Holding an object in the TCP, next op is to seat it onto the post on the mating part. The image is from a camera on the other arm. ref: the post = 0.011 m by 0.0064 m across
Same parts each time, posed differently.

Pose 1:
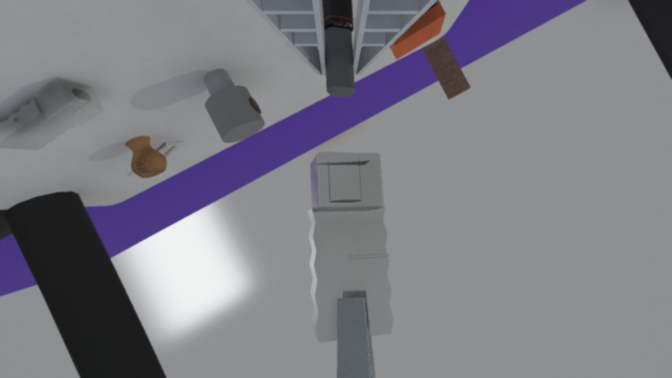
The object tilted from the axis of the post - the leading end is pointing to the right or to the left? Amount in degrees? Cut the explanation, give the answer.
0°

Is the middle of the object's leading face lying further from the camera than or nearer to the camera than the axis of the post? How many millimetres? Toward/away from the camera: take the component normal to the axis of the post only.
0.1 mm nearer

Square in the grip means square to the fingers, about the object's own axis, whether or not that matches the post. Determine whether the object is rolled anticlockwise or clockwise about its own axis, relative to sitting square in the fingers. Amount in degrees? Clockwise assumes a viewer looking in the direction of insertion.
21° clockwise

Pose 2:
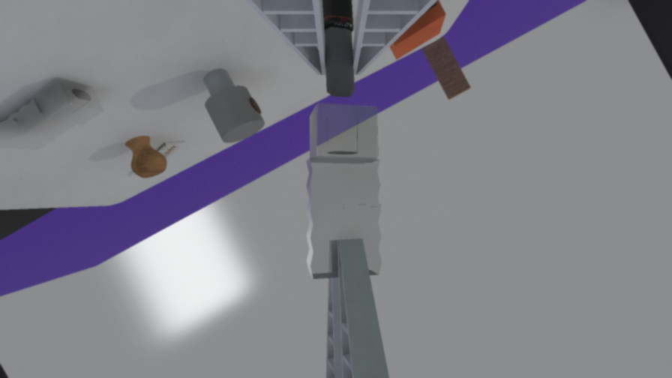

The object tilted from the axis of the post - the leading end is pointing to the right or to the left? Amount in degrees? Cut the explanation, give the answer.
2° right

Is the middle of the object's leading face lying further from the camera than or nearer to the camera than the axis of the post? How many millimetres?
0.0 mm

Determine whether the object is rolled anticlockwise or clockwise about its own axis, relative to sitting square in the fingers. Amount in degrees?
0°

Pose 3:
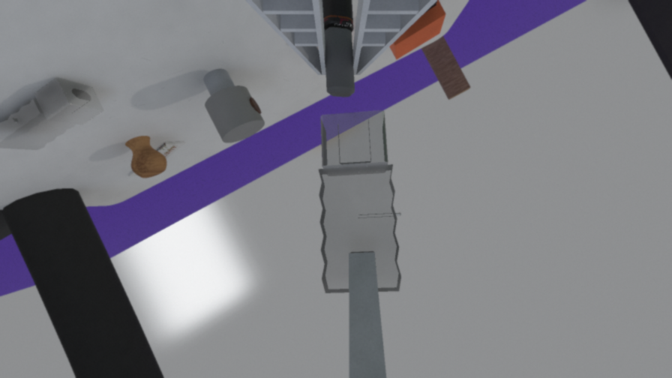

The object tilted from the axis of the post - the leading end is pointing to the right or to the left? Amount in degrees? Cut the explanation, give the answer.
0°

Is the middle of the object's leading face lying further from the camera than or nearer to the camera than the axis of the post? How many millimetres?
0.2 mm nearer

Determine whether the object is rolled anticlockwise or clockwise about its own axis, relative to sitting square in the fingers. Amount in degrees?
0°
